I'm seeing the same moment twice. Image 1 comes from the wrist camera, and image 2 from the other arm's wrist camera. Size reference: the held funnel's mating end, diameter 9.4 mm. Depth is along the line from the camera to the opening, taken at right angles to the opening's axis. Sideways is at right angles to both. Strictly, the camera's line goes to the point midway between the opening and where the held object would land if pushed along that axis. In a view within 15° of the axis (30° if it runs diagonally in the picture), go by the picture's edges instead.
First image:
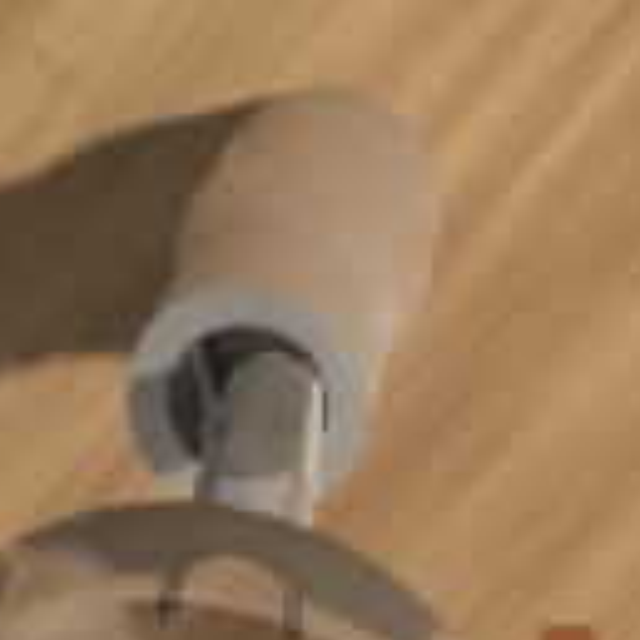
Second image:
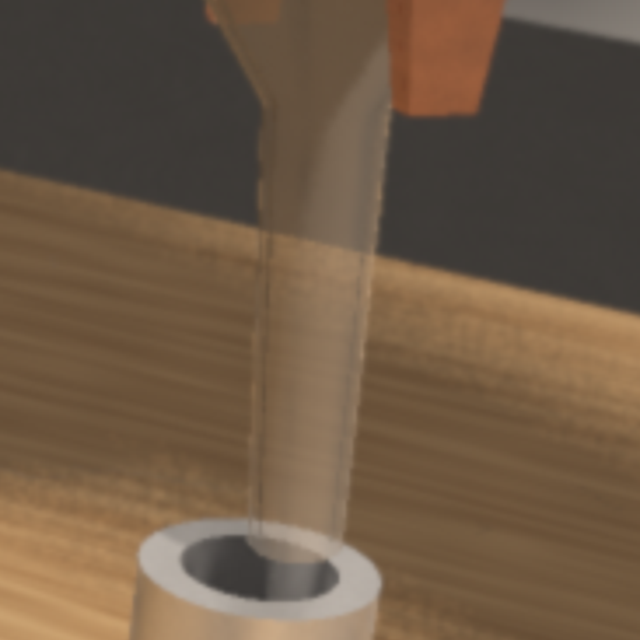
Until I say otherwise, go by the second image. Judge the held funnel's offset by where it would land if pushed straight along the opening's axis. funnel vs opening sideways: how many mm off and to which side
2.5 mm, right
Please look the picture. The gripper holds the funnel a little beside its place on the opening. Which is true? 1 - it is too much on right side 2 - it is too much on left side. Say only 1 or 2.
1
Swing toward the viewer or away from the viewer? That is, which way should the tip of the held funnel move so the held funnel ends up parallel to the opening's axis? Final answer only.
Toward
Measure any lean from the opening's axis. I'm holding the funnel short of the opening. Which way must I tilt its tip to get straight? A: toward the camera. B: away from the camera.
A
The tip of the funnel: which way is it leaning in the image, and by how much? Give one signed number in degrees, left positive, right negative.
-4°
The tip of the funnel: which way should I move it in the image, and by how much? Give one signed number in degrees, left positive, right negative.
4°
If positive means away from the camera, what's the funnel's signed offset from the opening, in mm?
-1.9 mm
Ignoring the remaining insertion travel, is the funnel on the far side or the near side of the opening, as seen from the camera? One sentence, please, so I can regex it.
It is on the near side.
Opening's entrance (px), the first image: [246, 403]
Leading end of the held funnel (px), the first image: [274, 397]
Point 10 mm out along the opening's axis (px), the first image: [230, 444]
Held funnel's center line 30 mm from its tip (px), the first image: [238, 569]
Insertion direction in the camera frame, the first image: [-0.09, -0.17, 0.98]
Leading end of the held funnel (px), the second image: [294, 542]
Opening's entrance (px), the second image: [259, 567]
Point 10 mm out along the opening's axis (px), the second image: [275, 453]
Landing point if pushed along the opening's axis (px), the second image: [289, 581]
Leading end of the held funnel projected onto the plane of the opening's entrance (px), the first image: [279, 384]
